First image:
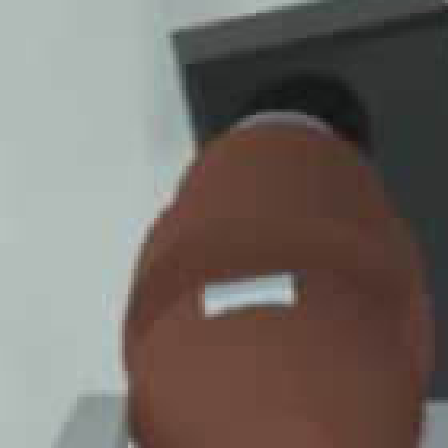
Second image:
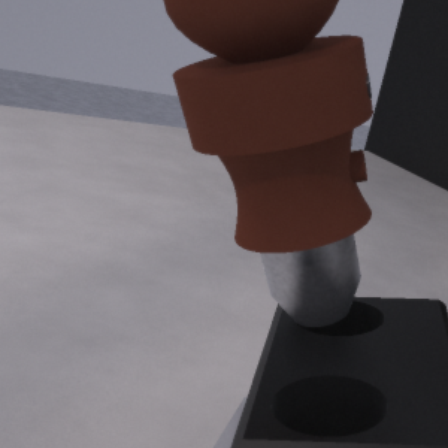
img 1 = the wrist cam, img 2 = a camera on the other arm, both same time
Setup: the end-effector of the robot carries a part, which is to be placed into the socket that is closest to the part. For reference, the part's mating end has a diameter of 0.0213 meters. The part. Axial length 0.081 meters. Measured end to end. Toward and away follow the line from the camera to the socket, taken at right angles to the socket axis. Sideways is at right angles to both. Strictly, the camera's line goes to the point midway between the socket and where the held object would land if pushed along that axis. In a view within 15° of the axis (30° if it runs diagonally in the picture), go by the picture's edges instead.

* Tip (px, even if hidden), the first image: (281, 155)
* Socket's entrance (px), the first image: (304, 139)
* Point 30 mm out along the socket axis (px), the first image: (341, 199)
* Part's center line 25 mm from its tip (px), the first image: (280, 228)
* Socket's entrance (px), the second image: (339, 316)
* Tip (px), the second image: (321, 312)
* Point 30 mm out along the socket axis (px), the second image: (341, 192)
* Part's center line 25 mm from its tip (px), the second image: (300, 213)
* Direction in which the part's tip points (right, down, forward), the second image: [0.16, 0.86, 0.48]
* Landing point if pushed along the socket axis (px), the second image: (321, 318)
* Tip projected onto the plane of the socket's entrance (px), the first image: (280, 152)
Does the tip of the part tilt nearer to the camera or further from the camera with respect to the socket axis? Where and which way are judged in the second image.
Further
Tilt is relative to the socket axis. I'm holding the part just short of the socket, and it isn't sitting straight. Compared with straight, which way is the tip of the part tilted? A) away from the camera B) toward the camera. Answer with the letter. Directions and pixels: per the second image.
A
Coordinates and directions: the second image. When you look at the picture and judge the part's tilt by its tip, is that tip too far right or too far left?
The tip is too far right.
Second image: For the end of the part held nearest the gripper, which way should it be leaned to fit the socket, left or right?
right
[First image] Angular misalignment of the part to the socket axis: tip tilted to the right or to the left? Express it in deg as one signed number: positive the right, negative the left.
11
